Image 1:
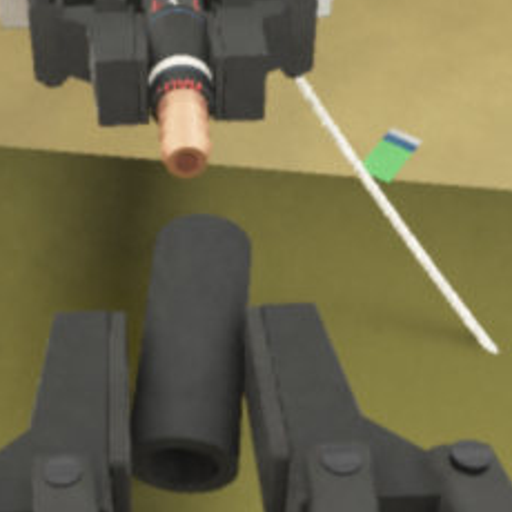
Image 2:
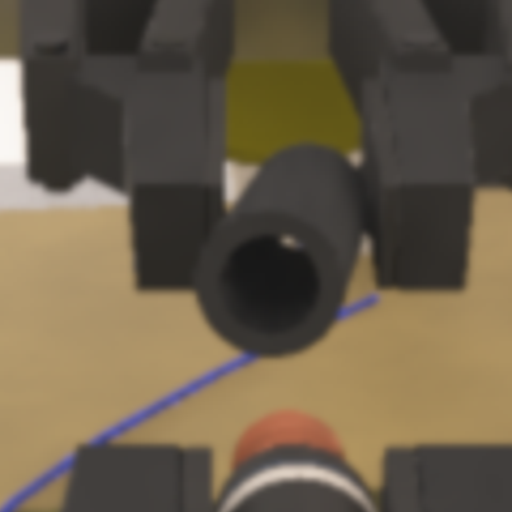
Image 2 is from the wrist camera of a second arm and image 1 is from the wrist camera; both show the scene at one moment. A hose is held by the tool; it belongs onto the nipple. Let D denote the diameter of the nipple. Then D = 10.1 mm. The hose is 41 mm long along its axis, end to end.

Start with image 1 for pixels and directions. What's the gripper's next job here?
Tilt the hose's rear end 8° to the right, pivoting on its leading end. Move the hose 2 mm to the left and 8 mm away from the viewer. Then guide it straight on.
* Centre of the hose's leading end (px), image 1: (203, 246)
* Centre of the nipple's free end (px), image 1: (186, 162)
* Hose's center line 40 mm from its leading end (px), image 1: (182, 457)
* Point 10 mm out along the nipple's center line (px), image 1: (190, 199)
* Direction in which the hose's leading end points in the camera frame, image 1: [0.10, -0.81, 0.58]
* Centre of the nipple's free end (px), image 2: (287, 451)
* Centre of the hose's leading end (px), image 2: (269, 285)
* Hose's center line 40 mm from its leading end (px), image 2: (307, 209)
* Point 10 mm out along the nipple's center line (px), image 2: (283, 416)
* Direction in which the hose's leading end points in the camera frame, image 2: [-0.14, 0.36, -0.92]
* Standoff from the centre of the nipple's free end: 29 mm
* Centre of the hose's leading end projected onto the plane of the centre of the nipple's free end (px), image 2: (277, 368)
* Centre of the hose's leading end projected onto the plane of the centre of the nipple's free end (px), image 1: (192, 129)
